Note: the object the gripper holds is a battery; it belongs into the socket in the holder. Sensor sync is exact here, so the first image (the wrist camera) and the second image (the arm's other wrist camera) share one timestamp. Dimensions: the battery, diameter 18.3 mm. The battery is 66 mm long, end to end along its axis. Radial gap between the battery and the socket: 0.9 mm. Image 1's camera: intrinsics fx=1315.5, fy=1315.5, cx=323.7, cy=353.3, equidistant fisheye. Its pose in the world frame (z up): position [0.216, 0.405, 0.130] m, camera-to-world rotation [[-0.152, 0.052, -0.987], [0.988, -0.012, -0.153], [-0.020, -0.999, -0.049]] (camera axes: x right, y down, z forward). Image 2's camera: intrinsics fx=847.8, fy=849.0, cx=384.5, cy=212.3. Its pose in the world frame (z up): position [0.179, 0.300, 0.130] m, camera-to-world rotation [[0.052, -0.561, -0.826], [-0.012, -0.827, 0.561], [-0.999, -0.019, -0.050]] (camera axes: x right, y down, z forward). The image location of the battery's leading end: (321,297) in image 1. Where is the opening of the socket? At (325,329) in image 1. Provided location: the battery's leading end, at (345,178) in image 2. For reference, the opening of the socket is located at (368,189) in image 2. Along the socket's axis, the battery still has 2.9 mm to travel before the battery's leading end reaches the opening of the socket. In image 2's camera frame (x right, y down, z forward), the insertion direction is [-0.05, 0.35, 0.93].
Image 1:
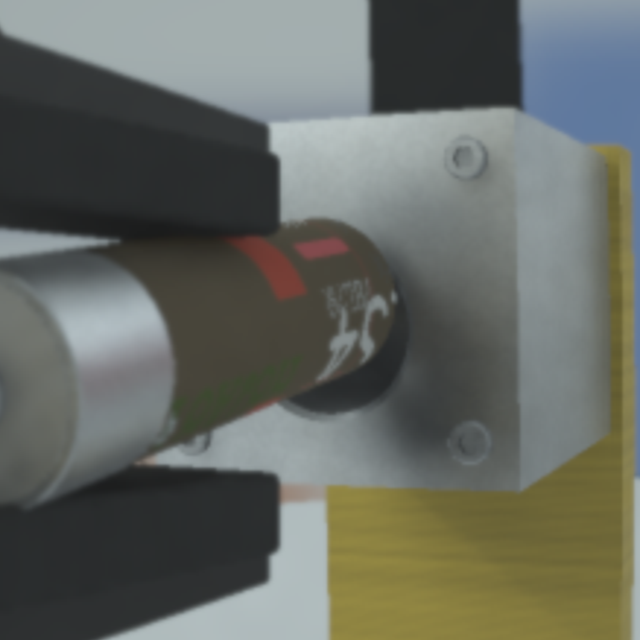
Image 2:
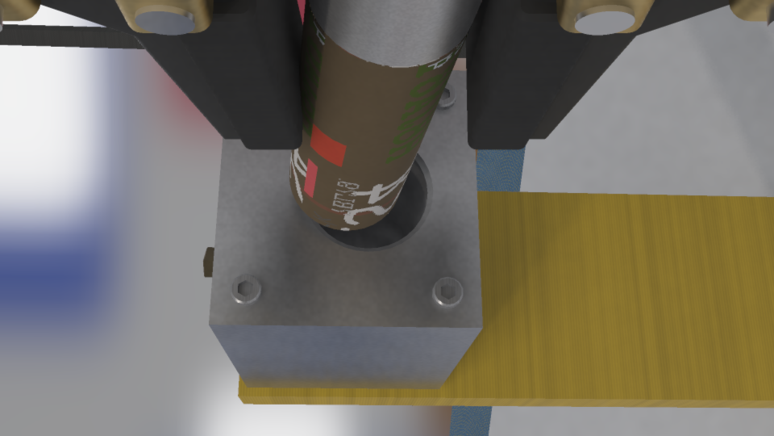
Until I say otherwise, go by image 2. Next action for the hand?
Tilt the battery's tail end 5° left, pivoting on its tip. Shift the battery 3.8 mm right. Then push it straight in.
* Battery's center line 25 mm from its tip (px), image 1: (223,323)
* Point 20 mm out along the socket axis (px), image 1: (252,336)
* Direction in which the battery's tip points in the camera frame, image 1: [0.38, -0.14, 0.92]
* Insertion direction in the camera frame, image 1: [0.38, -0.05, 0.92]
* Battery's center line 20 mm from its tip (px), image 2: (359,123)
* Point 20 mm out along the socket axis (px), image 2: (373,136)
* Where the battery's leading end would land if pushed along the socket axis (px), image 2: (345,185)
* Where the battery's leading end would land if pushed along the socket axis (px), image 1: (330,297)
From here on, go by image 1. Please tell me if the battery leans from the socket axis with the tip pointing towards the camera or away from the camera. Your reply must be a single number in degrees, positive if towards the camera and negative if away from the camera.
0
